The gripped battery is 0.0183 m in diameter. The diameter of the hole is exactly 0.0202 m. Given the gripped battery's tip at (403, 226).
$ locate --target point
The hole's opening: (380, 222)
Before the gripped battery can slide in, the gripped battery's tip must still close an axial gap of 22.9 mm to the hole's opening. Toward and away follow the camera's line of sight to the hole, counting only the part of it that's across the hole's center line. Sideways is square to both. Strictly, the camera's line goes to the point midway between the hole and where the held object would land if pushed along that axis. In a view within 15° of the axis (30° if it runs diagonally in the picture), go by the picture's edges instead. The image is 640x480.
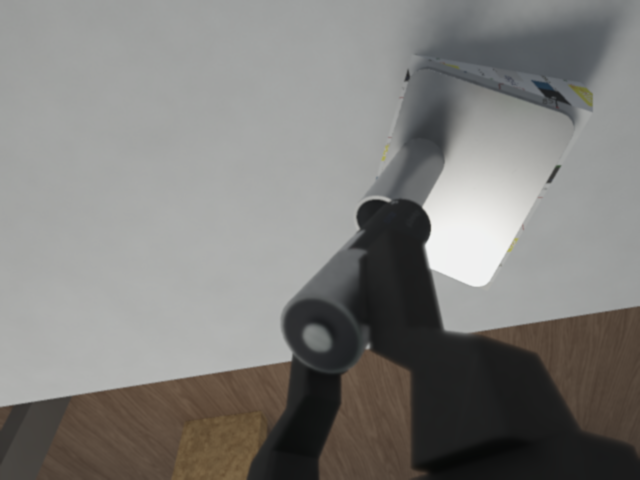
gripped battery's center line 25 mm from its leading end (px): (379, 256)
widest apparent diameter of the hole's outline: 53 px
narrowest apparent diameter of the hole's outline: 42 px
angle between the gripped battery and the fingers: 34°
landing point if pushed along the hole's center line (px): (422, 192)
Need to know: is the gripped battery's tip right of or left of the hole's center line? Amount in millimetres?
7.4 mm right
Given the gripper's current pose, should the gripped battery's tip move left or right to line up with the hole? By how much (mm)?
7.4 mm left
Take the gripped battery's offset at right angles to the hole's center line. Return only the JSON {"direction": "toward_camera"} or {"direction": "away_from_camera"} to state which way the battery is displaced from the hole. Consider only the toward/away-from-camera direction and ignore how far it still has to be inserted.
{"direction": "toward_camera"}
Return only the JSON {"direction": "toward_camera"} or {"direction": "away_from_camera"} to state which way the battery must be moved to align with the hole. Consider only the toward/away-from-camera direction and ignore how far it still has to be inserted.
{"direction": "away_from_camera"}
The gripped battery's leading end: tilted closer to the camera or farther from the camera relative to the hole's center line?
farther
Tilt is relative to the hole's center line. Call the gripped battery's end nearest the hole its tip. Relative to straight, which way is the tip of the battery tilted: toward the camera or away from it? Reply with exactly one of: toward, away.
away
